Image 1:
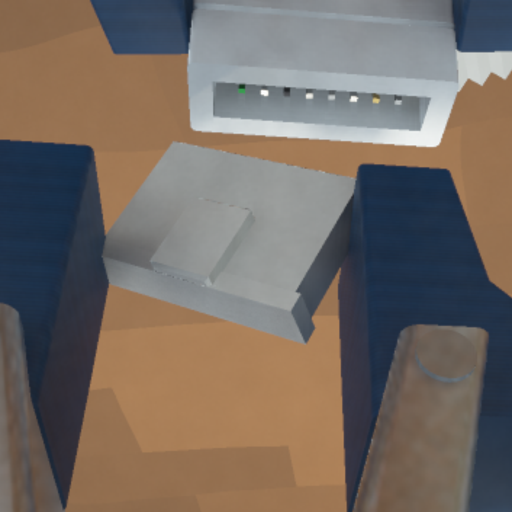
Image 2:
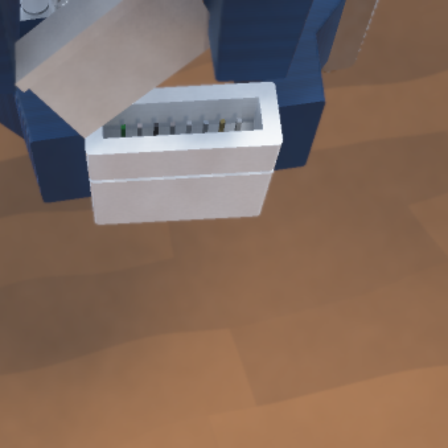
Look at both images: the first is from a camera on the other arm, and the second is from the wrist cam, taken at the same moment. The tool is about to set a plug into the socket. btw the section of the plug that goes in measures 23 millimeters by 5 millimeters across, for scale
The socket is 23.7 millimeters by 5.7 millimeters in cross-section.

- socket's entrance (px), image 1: [320, 107]
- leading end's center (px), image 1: [270, 174]
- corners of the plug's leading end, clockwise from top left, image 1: [174, 139], [362, 177], [371, 212], [191, 171]
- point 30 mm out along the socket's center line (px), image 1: [317, 354]
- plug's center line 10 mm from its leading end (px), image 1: [223, 246]
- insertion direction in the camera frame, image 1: [0.01, -0.91, 0.42]
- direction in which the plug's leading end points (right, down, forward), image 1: [0.45, -0.80, 0.40]
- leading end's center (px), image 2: [146, 77]
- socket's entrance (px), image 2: [181, 117]
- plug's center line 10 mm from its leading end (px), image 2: [112, 37]
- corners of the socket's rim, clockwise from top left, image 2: [101, 105], [259, 97], [263, 129], [102, 138]
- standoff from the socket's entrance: 9.7 mm
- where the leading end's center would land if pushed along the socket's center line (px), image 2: [146, 118]
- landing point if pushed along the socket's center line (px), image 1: [273, 102]
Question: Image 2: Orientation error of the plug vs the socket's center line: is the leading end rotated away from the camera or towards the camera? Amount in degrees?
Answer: 4 degrees away
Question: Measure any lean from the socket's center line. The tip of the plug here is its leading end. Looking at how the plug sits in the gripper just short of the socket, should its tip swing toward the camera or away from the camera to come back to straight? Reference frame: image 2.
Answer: Its tip should swing 4° toward the camera.
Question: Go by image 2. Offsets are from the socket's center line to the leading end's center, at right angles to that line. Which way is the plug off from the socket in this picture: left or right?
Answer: left
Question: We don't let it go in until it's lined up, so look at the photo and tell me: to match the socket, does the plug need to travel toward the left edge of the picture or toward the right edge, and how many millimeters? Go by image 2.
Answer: Toward the right edge, 5.3 mm
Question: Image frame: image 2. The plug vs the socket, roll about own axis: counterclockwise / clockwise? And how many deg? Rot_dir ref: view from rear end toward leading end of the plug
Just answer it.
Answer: 21 degrees counterclockwise
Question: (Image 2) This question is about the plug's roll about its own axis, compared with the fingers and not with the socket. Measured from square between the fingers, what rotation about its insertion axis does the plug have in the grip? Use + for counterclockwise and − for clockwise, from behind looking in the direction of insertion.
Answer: 21°
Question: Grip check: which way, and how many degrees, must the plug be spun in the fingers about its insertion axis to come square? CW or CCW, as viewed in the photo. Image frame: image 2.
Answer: CW 21°
